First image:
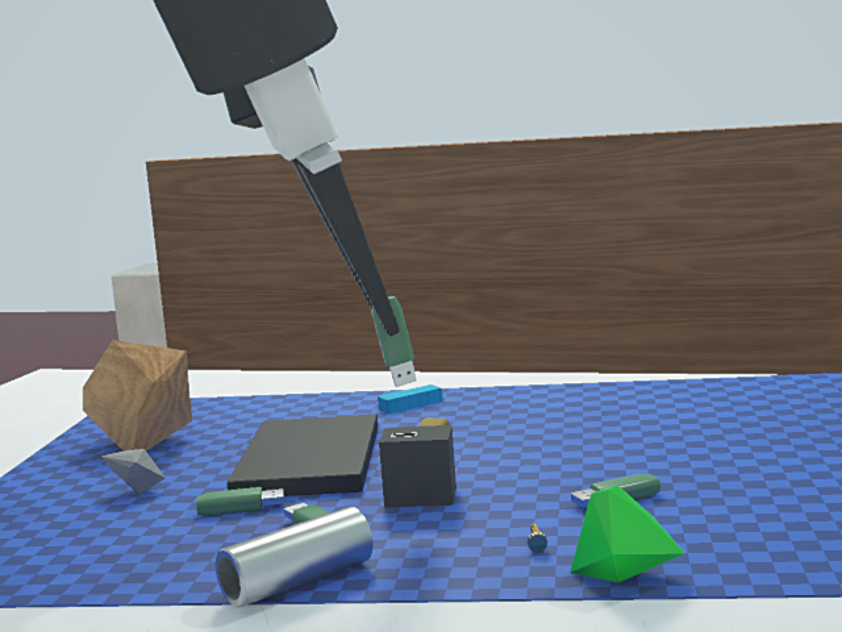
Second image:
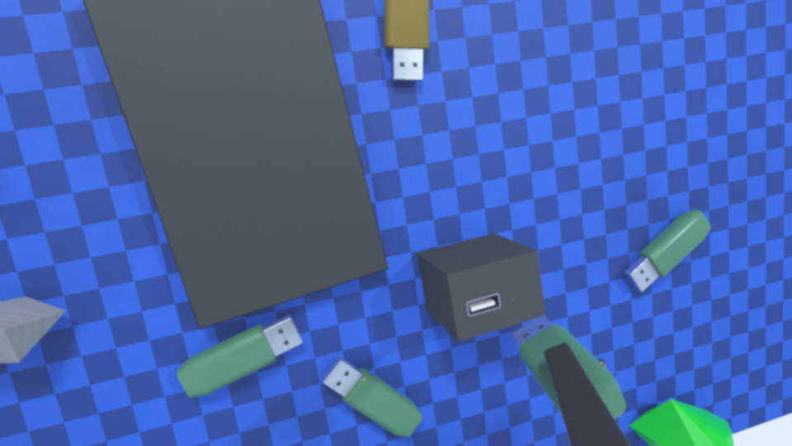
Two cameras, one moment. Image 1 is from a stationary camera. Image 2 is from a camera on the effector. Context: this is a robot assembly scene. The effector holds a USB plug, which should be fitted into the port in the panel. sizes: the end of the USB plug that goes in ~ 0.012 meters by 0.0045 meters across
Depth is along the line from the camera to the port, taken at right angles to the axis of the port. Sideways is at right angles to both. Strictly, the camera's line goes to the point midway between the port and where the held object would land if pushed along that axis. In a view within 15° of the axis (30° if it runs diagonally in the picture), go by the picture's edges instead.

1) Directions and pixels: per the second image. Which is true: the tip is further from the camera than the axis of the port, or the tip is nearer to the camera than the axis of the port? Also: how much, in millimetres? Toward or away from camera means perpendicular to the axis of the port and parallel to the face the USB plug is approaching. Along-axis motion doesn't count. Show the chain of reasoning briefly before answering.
The second image: tip at (530, 329), port at (483, 304)
The first image: tip at (405, 383), port at (404, 434)
Let g be the gap along the axis, d the offset away from the second image's camera, and s the offset downward in the second image
s ≈ -2.4 mm
In the second image it looks 16.3 mm out along the axis: 0.52 g + 0.85 d + 0.01 s = 16.3
In the first image it looks 26.9 mm out along the axis: 0.96 g - 0.24 d - 0.16 s = 26.9
Solving: g = 28.1 mm, d = 2.0 mm
Answer: further, 2.0 mm
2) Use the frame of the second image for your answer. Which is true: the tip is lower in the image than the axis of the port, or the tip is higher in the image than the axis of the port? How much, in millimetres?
higher, 2.4 mm
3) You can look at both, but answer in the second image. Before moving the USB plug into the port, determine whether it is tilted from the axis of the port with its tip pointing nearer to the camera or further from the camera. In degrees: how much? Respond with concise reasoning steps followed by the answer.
Tip at (530, 329)
10 mm back along its center line: (541, 342)
If it were straight, that would be at (547, 341)
The difference has a component of 3.2 px nearer to the camera
At about 2.75 px/mm, that's 3.2 / 2.75 = 1.2 mm
Its rear end leans asin(1.2 / 10) = 7° that way, so its tip points further from the camera
Answer: further, 7°
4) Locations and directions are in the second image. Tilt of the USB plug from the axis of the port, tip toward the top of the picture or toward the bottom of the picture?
up
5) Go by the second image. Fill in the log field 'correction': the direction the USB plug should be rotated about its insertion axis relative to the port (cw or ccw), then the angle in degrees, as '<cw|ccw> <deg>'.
cw 20
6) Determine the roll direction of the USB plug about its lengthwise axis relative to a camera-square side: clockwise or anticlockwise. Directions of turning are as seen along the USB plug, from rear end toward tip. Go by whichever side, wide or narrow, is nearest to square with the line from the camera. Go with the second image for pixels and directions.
clockwise
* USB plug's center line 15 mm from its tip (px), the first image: (398, 357)
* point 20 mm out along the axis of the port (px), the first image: (401, 398)
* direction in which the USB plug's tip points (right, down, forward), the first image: [0.25, 0.95, 0.17]
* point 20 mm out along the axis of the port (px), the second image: (509, 323)
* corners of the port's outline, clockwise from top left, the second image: (467, 302), (497, 294), (499, 306), (469, 315)
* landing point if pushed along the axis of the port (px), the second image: (491, 302)
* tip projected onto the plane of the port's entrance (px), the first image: (409, 434)
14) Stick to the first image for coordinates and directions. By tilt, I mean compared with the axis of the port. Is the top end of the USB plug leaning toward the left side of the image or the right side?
Left side
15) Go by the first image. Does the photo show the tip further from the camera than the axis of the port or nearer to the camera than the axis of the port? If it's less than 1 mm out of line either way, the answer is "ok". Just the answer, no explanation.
ok
